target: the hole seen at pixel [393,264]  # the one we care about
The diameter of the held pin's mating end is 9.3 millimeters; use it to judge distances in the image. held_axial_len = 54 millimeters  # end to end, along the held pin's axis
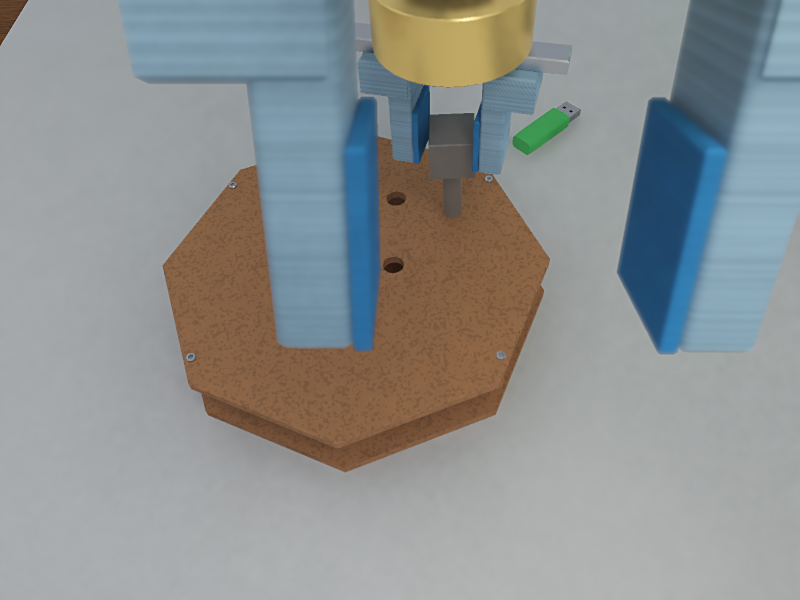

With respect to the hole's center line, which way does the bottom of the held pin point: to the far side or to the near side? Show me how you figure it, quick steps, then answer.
If it were straight, the held pin would be seen about 43° from end-on
It's seen about 41° from end-on
Its rear end leans 43 - 41 = 2° to the near side, so its bottom points to the far side
Answer: Far side
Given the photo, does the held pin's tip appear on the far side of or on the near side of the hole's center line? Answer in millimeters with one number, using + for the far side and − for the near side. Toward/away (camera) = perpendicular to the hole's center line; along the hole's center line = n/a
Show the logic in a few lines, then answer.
Bottom at (452, 211), hole at (393, 264)
Gap along the axis ≈ 4.3 mm
Pushed straight in, it lands at (452, 217)
Its miss has a component of 43.9 px to the far side
Scale that way ≈ 1.52 px/mm
Offset = 43.9 / 1.52 = 28.9 mm
Answer: 28.9
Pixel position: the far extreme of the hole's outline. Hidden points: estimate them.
(393, 256)
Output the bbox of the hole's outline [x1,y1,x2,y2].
[383, 256, 403, 272]
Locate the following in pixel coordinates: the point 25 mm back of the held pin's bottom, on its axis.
(452, 176)
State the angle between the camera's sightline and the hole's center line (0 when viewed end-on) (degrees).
39
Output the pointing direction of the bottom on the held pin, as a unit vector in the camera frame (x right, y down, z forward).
[0.07, 0.56, 0.83]
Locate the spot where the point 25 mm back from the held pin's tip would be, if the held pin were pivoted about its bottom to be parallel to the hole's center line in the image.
(452, 174)
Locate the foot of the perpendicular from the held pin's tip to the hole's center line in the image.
(392, 258)
